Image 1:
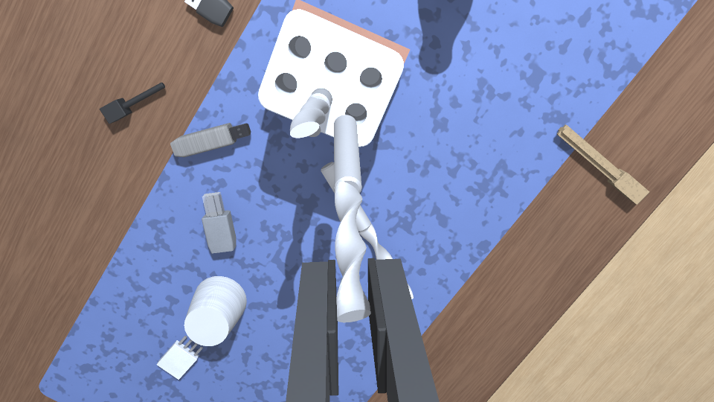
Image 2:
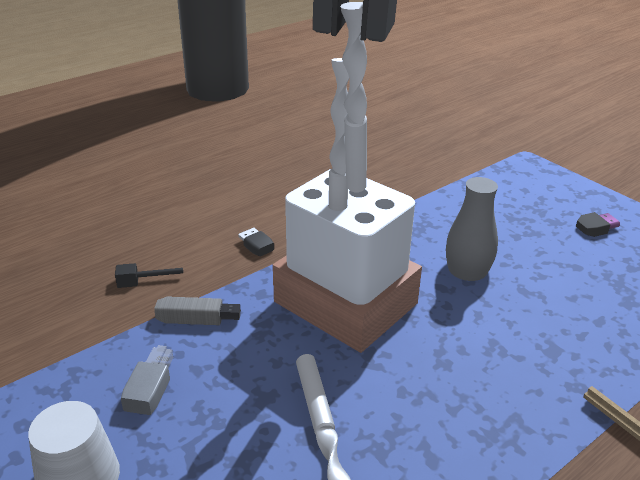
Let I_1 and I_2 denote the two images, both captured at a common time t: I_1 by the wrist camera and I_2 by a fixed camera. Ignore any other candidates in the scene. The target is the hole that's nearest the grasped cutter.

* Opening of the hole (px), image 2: [364, 217]
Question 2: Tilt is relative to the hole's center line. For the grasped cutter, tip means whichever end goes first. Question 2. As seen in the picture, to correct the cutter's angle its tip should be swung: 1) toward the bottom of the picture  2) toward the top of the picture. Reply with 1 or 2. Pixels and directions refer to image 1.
1
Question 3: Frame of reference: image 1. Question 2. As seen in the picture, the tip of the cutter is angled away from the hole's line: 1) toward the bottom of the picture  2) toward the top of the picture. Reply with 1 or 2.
2
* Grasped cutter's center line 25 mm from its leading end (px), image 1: [346, 151]
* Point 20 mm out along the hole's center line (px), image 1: [355, 120]
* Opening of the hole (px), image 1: [356, 114]
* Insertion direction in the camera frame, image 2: [-0.01, 0.82, 0.57]
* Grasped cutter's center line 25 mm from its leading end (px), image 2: [356, 155]
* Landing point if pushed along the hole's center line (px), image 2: [355, 217]
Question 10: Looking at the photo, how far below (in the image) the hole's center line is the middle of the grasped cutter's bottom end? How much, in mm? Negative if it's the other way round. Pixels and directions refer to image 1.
1.6
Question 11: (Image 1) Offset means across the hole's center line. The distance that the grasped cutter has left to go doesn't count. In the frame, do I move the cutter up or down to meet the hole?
up
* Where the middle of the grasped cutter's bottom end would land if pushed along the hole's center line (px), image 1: [346, 117]
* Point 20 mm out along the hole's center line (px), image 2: [366, 187]
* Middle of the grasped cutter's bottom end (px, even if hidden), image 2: [356, 185]
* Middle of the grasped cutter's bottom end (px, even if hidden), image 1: [345, 123]
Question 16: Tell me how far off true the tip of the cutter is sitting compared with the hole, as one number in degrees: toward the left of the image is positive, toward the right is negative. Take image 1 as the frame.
2°
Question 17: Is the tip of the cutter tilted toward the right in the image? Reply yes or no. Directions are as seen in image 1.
no
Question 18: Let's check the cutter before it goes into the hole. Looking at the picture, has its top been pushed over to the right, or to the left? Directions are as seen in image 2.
Left
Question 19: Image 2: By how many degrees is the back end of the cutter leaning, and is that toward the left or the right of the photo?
2°, toward the left.
